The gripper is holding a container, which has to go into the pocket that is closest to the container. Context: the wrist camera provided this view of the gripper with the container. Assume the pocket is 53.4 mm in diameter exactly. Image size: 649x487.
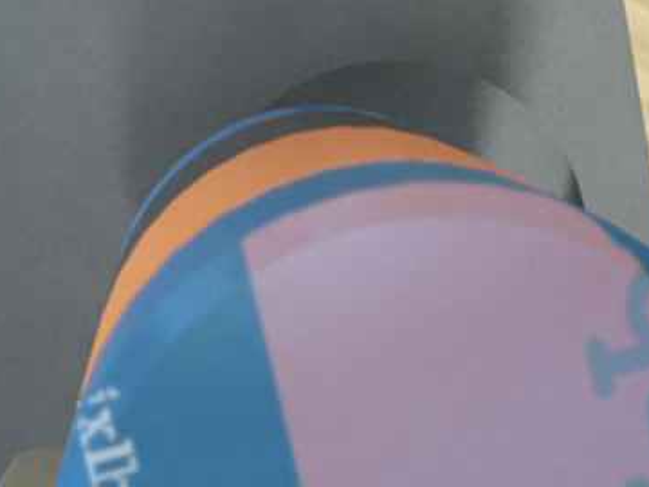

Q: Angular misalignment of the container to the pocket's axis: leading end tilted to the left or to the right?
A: left
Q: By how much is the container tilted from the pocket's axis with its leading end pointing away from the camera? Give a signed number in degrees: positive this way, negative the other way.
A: 19
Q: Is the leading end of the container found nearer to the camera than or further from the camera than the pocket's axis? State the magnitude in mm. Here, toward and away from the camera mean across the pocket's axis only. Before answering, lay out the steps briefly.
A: Leading end at [316, 303], pocket at [397, 237]
Gap along the axis ≈ 18.8 mm
Pushed straight in, it lands at [329, 237]
Its miss has a component of 9.4 px further from the camera
Scale that way ≈ 6.3 px/mm
Offset = 9.4 / 6.3 = 1.5 mm
=> further, 1.5 mm
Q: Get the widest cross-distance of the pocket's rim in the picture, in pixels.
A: 374 px
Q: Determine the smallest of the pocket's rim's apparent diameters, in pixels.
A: 335 px
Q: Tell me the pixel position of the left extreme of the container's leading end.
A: [131, 283]
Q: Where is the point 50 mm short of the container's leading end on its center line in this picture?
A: [371, 424]
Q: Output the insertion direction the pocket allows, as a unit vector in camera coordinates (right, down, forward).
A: [0.07, -0.32, 0.94]
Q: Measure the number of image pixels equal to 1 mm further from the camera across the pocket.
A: 6.3
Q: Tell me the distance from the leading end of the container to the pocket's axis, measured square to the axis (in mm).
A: 9.8 mm
